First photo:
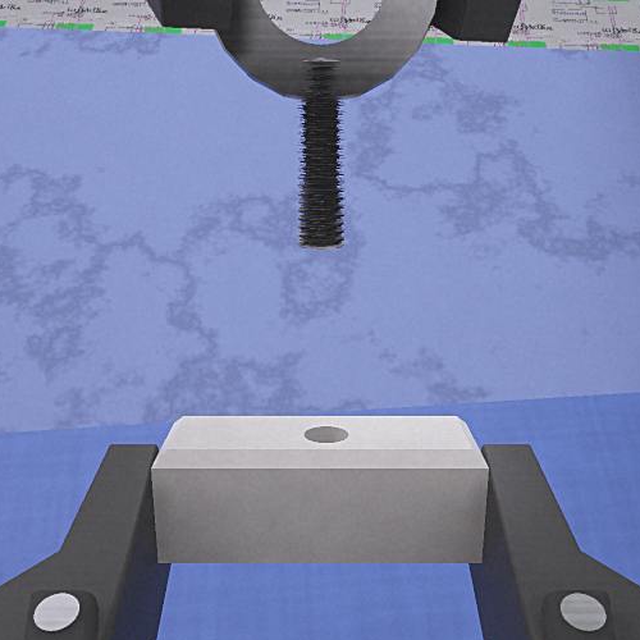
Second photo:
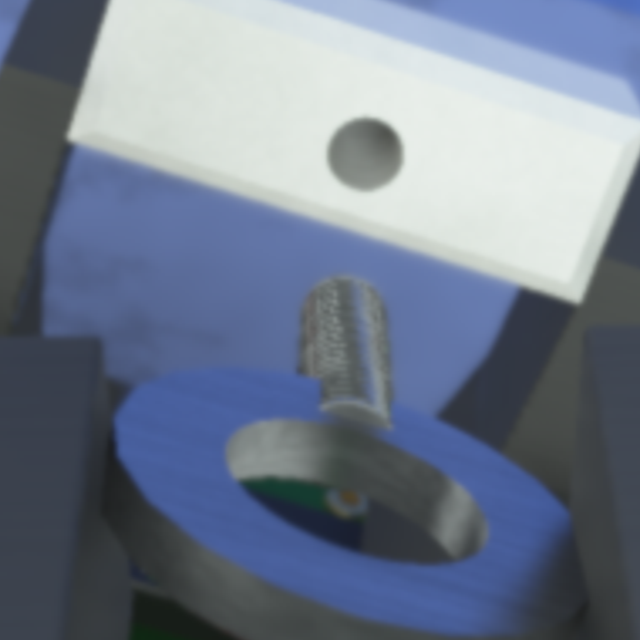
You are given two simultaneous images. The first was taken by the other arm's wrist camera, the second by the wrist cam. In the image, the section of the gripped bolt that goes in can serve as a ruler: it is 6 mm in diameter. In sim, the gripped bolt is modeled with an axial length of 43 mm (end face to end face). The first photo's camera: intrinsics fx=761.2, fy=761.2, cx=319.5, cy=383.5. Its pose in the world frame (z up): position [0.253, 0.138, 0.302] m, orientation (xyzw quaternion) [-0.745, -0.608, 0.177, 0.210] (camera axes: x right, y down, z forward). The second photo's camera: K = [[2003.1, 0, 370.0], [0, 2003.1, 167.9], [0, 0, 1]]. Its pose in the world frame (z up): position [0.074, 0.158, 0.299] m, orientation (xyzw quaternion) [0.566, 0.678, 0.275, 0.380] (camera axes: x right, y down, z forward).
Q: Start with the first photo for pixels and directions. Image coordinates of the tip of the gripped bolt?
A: (321, 246)

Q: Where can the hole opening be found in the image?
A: (326, 434)

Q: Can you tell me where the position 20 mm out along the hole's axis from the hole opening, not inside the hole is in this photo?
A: (326, 291)

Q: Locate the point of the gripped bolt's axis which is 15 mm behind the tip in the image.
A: (321, 116)

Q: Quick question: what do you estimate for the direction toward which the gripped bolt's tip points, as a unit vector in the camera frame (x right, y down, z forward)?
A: [0.00, 0.95, 0.31]

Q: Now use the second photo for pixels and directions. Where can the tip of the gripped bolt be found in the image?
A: (343, 314)

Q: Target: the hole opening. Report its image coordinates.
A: (365, 154)

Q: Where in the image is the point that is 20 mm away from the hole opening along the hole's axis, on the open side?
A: (370, 236)

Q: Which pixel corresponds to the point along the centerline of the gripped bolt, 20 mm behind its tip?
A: (345, 440)

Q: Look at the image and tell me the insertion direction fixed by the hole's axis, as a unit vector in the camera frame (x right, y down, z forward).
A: [-0.02, -0.29, 0.96]

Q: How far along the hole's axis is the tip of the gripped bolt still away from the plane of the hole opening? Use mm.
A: 26.3 mm

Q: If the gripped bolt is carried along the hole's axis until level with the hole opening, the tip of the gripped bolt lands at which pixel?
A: (341, 195)

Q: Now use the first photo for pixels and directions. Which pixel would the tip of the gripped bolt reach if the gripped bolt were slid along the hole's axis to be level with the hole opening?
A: (320, 445)

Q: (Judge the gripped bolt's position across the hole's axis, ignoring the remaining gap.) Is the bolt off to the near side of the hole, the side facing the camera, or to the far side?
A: near

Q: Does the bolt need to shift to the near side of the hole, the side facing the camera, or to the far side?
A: far

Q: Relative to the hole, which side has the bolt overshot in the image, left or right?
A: Left

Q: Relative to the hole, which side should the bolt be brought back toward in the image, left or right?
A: Right

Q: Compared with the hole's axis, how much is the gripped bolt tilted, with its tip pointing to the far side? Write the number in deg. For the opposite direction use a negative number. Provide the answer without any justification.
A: 0
